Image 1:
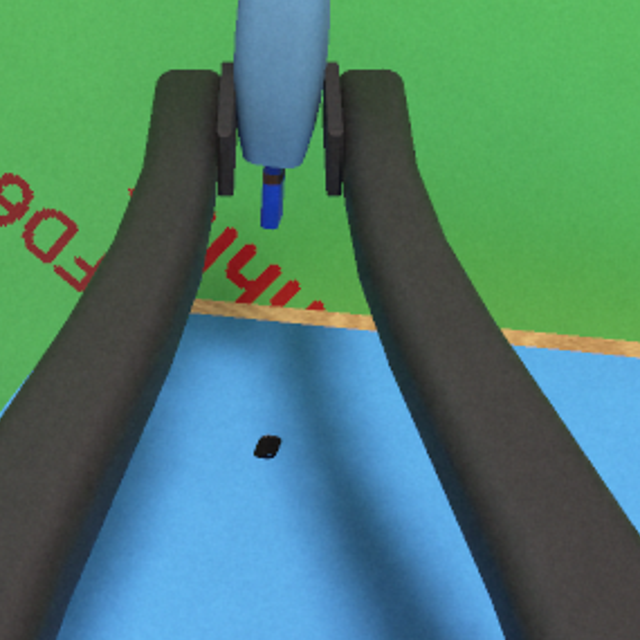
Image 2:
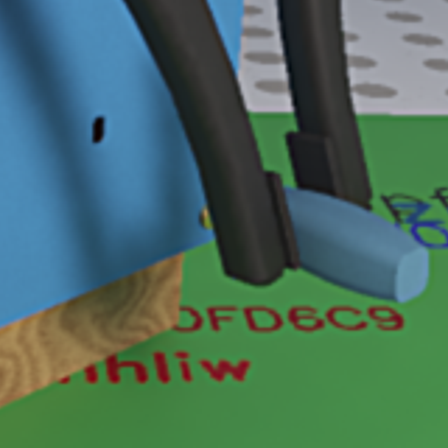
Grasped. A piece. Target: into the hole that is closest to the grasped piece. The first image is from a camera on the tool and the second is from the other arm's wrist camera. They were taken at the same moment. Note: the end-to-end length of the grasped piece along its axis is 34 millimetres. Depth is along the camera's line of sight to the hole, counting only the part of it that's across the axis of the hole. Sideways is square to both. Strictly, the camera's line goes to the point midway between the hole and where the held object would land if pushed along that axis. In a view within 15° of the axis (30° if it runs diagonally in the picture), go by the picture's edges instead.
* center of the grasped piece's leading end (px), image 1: [271, 221]
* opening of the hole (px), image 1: [267, 446]
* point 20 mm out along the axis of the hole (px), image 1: [261, 296]
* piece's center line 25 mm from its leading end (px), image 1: [284, 7]
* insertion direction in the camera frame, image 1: [0.03, 0.94, 0.35]
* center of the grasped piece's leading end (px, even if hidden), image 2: [230, 194]
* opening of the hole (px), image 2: [98, 129]
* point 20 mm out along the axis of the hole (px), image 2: [191, 166]
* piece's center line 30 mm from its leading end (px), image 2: [389, 264]
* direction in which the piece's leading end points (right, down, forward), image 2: [-0.68, -0.16, 0.72]
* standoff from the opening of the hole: 28.7 mm
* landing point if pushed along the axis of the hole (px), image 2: [93, 139]
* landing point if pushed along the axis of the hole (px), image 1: [279, 440]
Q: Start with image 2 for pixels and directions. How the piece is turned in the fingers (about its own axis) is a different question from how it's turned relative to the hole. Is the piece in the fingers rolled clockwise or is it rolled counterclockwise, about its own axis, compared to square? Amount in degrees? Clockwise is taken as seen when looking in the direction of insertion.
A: clockwise, 11°
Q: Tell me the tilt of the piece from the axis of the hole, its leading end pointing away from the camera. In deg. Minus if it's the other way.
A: 6
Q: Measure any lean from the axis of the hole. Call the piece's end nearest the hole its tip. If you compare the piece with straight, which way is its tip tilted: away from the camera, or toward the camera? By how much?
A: Away from the camera, 6 degrees
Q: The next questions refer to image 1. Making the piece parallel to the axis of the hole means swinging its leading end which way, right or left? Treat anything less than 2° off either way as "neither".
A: right
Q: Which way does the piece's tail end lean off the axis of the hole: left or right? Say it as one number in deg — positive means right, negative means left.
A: 5
